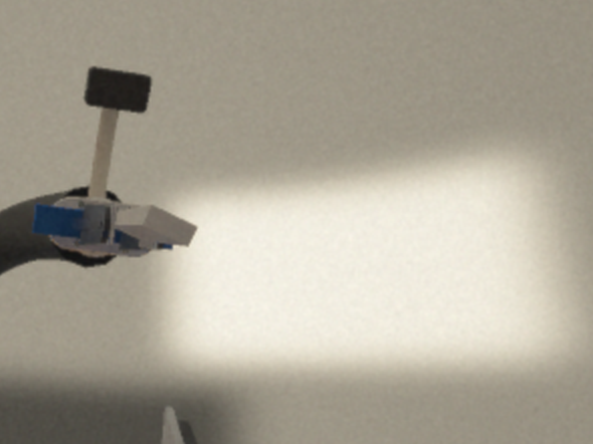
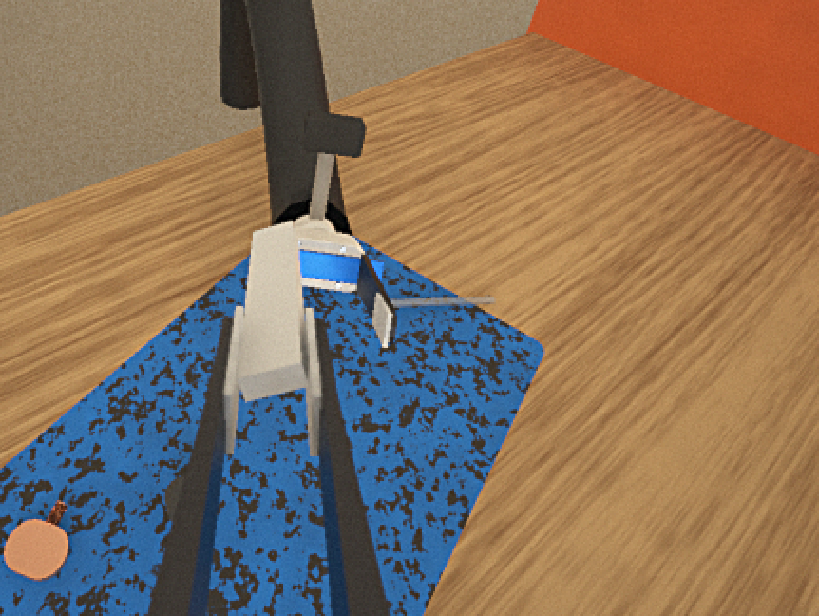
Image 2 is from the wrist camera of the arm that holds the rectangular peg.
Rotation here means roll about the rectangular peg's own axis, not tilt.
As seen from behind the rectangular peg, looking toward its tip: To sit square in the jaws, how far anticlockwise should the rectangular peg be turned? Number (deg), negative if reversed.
-18
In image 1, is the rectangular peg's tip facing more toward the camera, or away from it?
Toward
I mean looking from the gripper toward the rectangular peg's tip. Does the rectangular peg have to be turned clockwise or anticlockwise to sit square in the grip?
Clockwise
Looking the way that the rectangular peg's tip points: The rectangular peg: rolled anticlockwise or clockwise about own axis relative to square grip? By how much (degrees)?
Anticlockwise, 18°
